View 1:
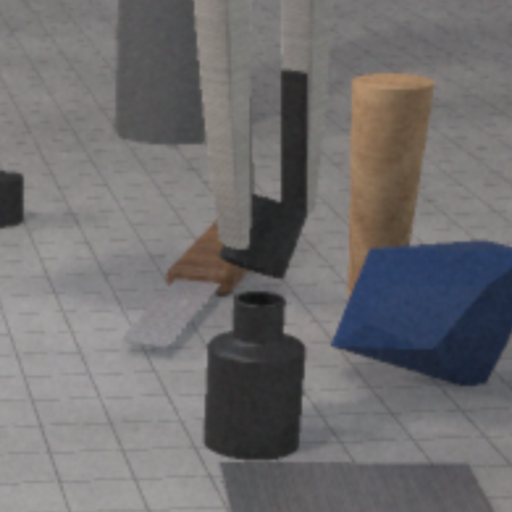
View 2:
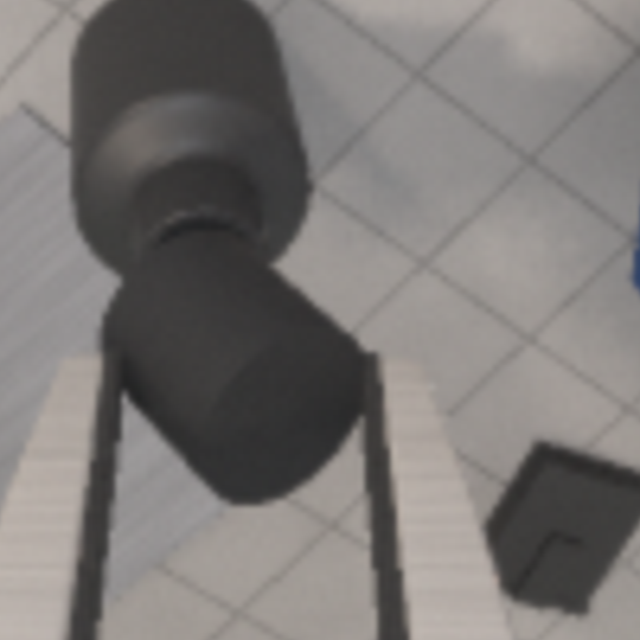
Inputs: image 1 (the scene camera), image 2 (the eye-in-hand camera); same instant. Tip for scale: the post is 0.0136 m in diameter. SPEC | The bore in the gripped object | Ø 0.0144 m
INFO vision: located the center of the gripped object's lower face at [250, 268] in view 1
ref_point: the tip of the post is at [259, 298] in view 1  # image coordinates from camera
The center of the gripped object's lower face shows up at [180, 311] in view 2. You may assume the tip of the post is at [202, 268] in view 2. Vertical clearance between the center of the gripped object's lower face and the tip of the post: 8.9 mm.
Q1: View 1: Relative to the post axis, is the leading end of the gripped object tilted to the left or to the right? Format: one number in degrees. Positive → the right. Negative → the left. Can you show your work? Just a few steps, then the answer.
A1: Leading end at [250, 268]
10 mm back along its center line: [264, 232]
If it were straight, that would be at [253, 231]
The difference has a component of 11.2 px to the right
At about 3.91 px/mm, that's 11.2 / 3.91 = 2.9 mm
Its rear end leans asin(2.9 / 10) = 17° that way, so its leading end points to the left
Answer: -17
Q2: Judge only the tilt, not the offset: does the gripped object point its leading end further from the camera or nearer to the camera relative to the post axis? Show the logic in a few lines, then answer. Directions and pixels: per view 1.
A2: If it were straight, the gripped object would be seen about 73° from end-on
It's seen about 95° from end-on
Its rear end leans 95 - 73 = 22° further from the camera, so its leading end points nearer to the camera
Answer: Nearer
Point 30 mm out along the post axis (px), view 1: [266, 188]
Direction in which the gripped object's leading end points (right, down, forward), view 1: [-0.34, 0.94, 0.08]
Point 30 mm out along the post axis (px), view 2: [230, 475]
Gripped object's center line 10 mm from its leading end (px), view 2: [238, 369]
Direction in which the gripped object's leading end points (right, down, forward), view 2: [-0.56, -0.36, 0.75]
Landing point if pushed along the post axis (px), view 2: [174, 258]
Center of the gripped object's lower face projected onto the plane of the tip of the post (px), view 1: [248, 300]
